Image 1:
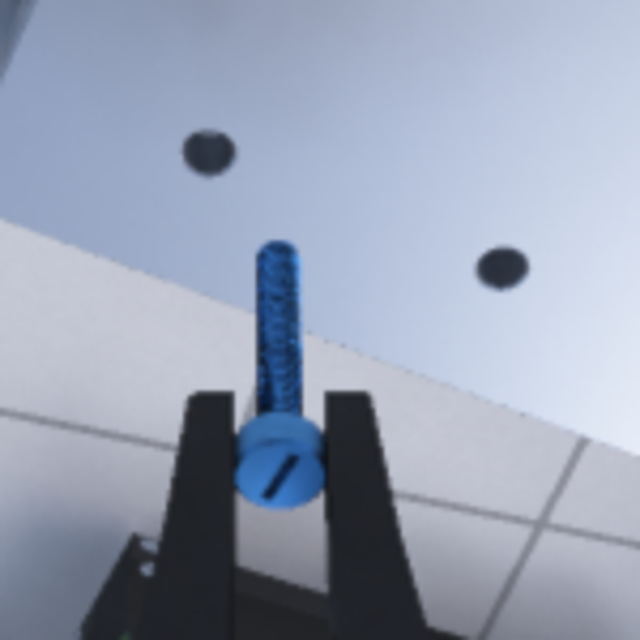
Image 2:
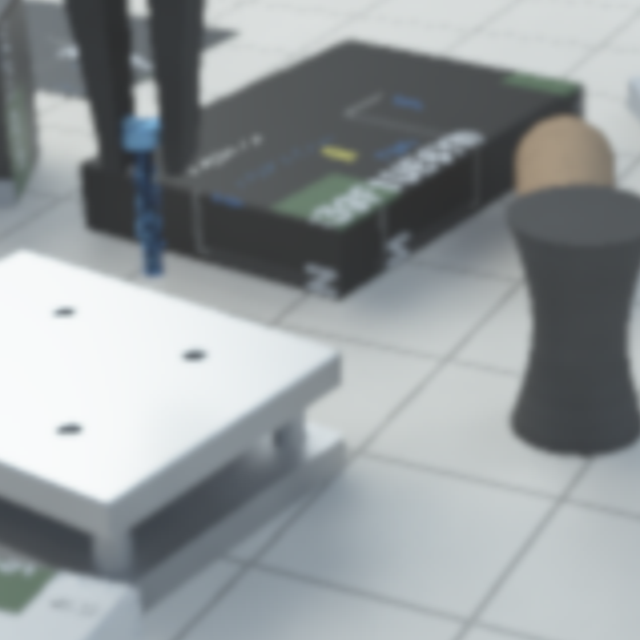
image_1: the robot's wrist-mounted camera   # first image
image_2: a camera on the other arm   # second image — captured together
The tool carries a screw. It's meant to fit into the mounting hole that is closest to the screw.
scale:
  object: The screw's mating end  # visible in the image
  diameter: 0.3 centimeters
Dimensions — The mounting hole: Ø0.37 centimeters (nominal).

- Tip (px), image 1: (277, 256)
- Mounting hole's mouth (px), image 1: (207, 153)
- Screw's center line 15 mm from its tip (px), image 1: (279, 404)
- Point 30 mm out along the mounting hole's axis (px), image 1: (197, 436)
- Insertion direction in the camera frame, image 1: [0.00, -0.61, 0.80]
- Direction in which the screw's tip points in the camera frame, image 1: [0.00, -0.61, 0.79]
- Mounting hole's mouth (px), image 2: (194, 355)
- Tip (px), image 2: (154, 274)
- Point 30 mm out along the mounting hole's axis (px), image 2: (178, 147)
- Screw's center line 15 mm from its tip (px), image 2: (145, 169)
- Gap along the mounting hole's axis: 11.5 mm
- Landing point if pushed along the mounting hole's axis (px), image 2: (160, 350)
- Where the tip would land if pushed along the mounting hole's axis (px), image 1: (276, 160)

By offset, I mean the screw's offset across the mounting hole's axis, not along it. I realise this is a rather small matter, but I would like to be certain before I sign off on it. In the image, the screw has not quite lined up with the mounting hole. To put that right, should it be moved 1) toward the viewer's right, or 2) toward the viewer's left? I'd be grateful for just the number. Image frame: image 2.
1

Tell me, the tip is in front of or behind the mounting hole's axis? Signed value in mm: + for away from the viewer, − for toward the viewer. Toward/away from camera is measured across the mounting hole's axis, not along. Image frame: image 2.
+2.1

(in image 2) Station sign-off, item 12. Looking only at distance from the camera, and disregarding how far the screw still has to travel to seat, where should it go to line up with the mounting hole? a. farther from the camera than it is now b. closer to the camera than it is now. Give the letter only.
b

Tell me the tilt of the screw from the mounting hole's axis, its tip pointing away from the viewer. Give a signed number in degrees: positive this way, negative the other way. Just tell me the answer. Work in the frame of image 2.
0

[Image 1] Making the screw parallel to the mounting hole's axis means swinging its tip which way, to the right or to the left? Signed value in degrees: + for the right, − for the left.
0
